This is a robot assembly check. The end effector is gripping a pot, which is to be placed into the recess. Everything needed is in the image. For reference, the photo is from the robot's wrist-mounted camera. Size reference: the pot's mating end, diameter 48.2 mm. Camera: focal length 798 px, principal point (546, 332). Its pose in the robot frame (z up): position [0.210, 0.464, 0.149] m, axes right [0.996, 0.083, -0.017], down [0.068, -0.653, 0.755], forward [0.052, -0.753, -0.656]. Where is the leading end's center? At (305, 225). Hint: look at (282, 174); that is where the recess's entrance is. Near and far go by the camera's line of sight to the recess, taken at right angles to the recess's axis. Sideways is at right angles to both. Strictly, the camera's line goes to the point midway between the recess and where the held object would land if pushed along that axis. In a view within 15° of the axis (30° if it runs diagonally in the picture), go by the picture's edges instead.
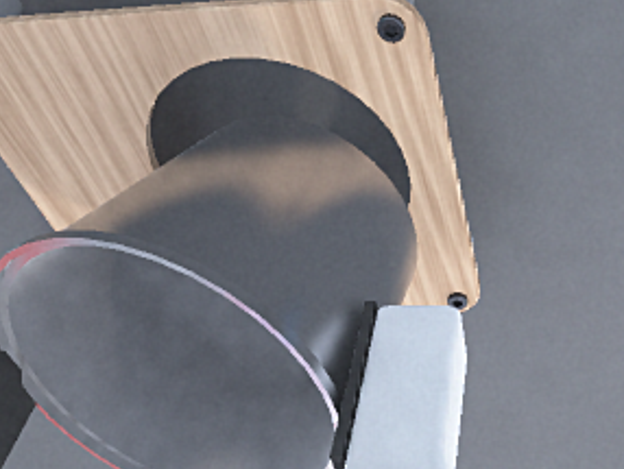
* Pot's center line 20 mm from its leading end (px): (257, 283)
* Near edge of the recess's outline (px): (315, 72)
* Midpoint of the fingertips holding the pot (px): (206, 329)
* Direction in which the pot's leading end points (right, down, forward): [0.22, -0.64, 0.73]
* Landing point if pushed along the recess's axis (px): (312, 206)
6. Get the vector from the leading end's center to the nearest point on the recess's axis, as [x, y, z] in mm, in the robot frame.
[-4.9, 7.7, 0.0]
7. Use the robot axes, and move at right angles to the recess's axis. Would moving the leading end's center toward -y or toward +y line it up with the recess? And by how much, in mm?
+y, 7.7 mm
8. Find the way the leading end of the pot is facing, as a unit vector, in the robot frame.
[0.22, -0.11, -0.97]
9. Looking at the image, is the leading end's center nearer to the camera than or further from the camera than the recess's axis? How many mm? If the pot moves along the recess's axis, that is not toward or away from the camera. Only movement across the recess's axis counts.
Further, 5.3 mm
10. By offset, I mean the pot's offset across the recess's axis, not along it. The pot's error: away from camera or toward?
Away from the camera.
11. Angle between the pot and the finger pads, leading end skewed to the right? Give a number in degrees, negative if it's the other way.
12
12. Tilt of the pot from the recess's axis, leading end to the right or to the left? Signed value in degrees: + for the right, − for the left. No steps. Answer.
14
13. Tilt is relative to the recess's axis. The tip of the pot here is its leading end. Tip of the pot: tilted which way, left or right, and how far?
14° to the right
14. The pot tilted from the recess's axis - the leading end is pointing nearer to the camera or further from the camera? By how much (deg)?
Further, 1°
